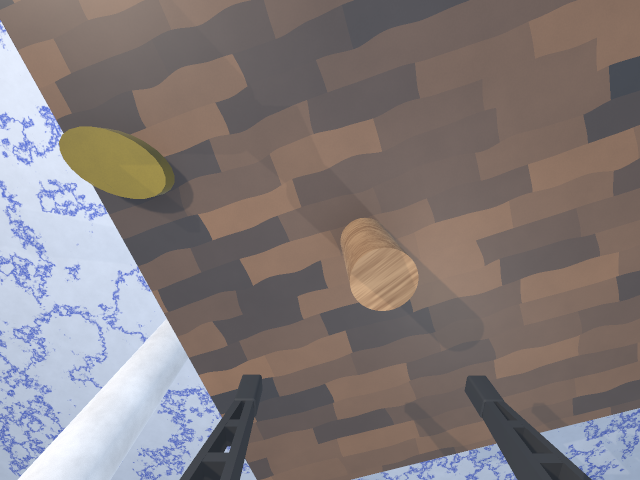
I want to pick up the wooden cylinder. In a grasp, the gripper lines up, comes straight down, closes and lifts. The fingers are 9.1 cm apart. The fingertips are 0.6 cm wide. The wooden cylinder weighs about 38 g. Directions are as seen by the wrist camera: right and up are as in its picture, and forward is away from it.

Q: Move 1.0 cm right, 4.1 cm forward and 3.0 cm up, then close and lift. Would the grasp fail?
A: Yes

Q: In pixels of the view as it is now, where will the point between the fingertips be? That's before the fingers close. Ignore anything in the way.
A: (370, 298)
